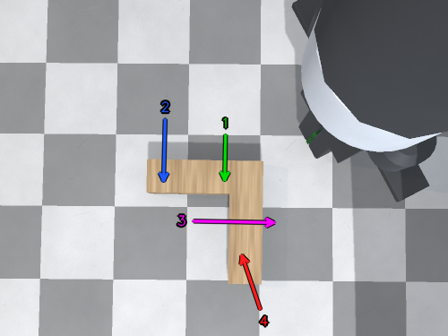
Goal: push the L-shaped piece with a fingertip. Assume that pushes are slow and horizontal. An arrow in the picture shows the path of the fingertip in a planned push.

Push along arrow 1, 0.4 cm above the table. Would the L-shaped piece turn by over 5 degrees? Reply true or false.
false
